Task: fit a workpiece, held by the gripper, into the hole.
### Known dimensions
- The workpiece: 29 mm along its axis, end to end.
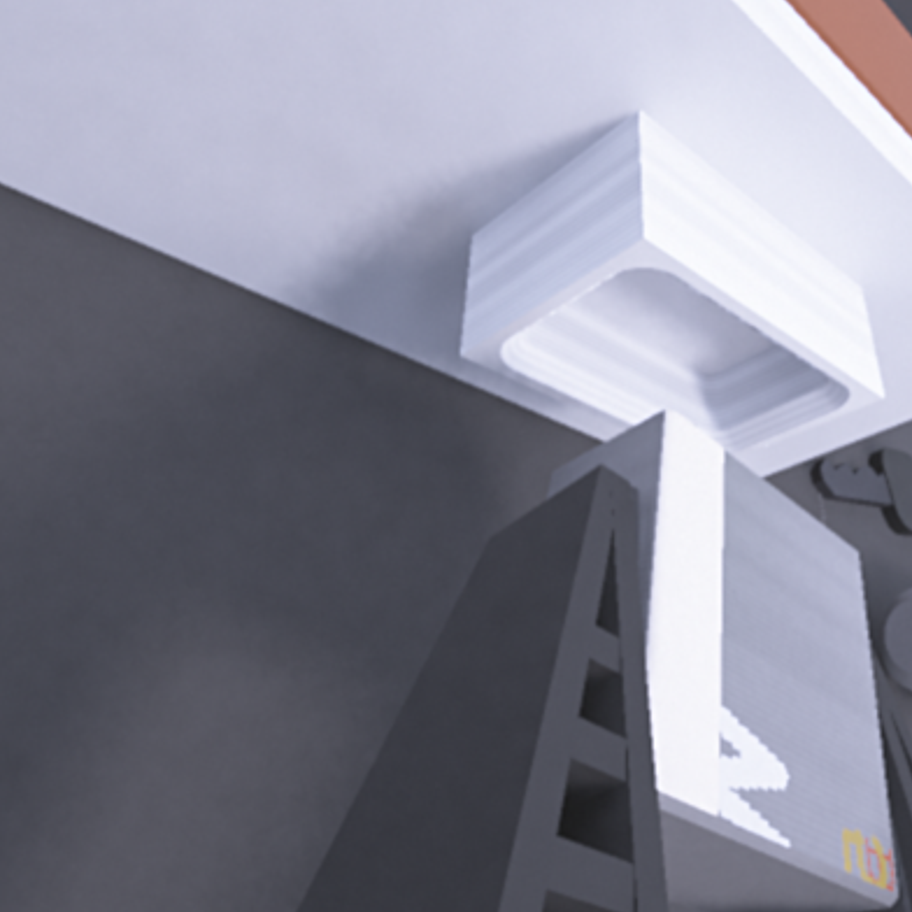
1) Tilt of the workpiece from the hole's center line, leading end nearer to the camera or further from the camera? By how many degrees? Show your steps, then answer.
If it were straight, the workpiece would be seen about 68° from end-on
It's seen about 55° from end-on
Its rear end leans 68 - 55 = 13° nearer to the camera, so its leading end points further from the camera
=> 13 degrees further
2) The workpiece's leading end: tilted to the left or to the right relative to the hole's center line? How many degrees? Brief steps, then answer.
Leading end at x=711, y=511
20 mm back along its center line: x=705, y=739
If it were straight, that would be at x=730, y=755
The difference has a component of 23.4 px to the left
At about 13.3 px/mm, that's 23.4 / 13.3 = 1.8 mm
Its rear end leans asin(1.8 / 20) = 5° that way, so its leading end points to the right
=> 5 degrees right
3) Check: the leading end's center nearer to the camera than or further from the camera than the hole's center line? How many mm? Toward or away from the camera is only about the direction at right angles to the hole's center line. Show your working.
Leading end at x=711, y=511, hole at x=685, y=378
Gap along the axis ≈ 12.6 mm
Pushed straight in, it lands at x=701, y=390
Its miss has a component of 13.3 px further from the camera
Scale that way ≈ 5.24 px/mm
Offset = 13.3 / 5.24 = 2.5 mm
=> 2.5 mm further
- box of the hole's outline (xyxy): [514, 277, 837, 450]
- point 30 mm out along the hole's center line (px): x=708, y=714
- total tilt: 14 degrees
